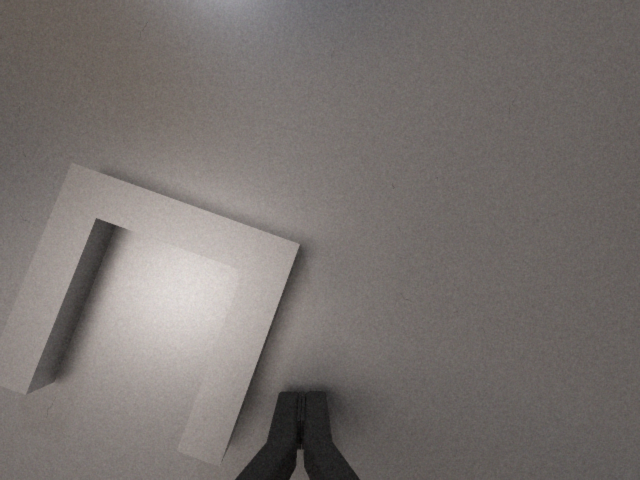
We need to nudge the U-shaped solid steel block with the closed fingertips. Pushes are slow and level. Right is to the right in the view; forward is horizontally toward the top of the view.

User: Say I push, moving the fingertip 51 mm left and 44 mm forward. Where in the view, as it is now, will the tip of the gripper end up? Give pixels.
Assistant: [192, 308]

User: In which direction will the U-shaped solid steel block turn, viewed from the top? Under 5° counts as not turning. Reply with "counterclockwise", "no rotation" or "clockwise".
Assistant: no rotation
